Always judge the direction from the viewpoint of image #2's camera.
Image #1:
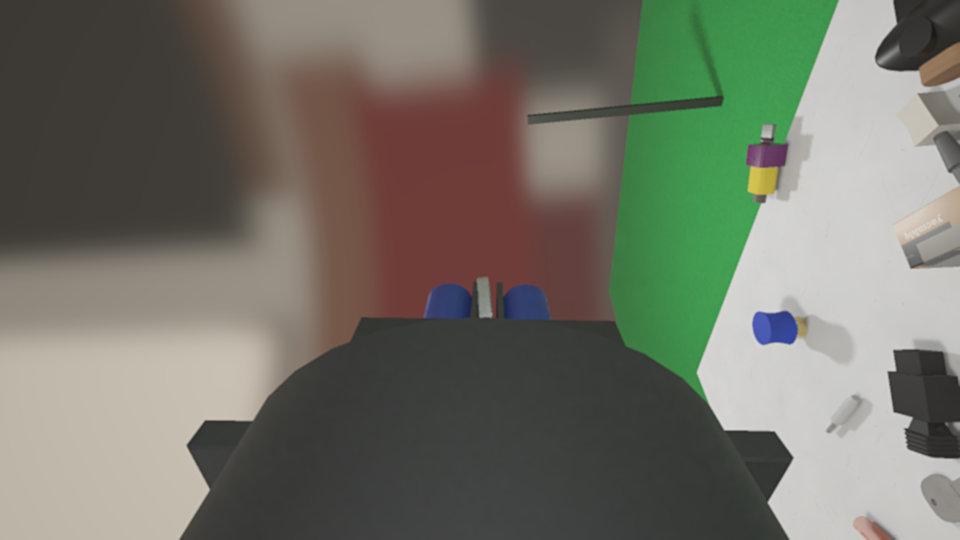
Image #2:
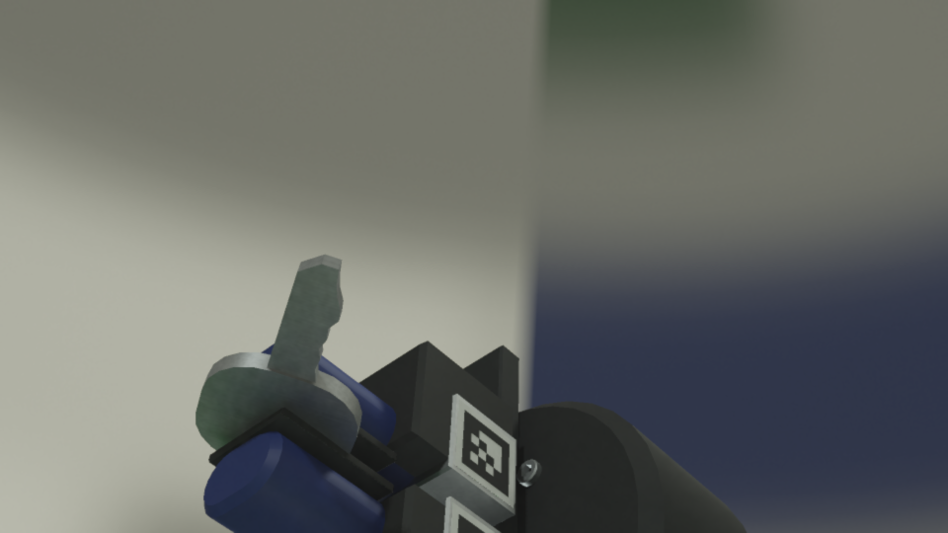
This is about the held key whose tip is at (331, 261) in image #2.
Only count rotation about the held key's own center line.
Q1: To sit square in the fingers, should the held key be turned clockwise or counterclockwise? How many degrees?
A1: 5.5° counterclockwise
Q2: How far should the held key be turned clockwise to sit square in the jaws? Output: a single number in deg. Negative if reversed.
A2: -5.5
